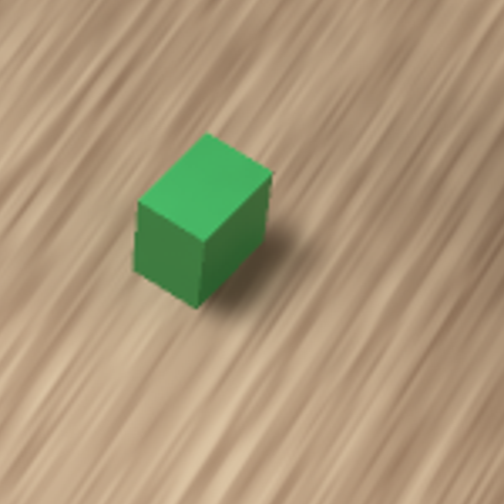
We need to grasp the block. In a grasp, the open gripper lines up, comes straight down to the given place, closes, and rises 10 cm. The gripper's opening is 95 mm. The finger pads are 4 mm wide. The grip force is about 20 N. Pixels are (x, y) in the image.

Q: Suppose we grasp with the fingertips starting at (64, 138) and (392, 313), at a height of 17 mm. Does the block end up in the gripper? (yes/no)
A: yes
